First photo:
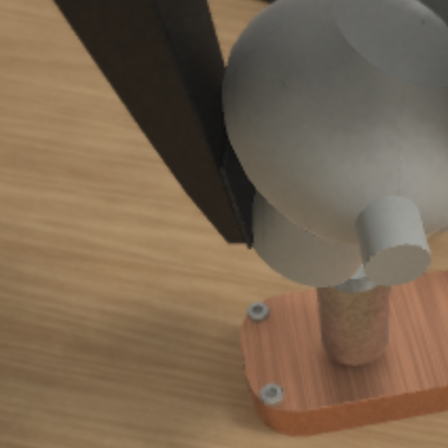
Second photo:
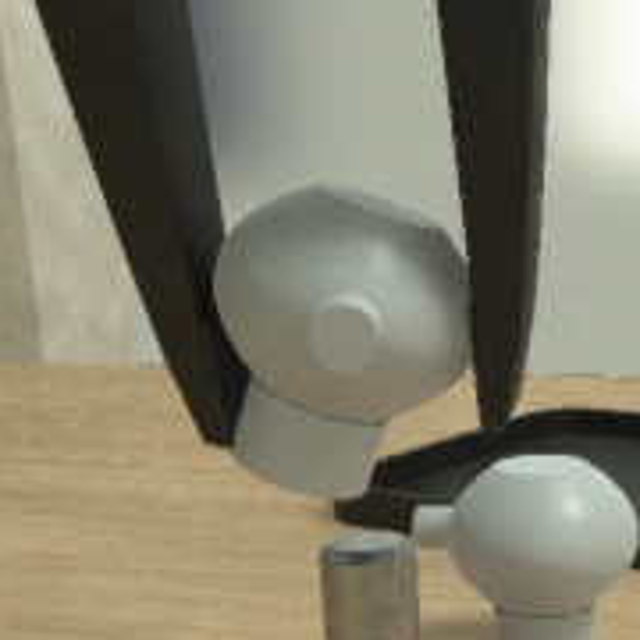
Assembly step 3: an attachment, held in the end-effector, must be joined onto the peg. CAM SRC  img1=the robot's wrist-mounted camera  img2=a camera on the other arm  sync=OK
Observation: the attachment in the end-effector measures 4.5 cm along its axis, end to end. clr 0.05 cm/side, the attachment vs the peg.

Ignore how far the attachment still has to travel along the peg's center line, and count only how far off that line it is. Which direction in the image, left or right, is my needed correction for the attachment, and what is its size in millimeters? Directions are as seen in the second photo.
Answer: Right, 10 mm
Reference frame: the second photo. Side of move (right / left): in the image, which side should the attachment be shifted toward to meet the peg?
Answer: Right
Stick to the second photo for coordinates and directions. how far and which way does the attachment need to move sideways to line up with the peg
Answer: 10 mm right
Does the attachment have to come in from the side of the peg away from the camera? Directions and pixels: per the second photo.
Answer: No
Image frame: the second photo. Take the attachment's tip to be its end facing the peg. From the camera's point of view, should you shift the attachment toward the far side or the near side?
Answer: The far side
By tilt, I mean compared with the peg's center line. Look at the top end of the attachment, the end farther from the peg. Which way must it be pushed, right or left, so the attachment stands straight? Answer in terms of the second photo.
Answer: Left
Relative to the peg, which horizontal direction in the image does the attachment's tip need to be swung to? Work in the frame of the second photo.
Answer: Right
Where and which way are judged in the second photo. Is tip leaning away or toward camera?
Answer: away
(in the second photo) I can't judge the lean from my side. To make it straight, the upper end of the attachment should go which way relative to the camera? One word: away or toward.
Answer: away
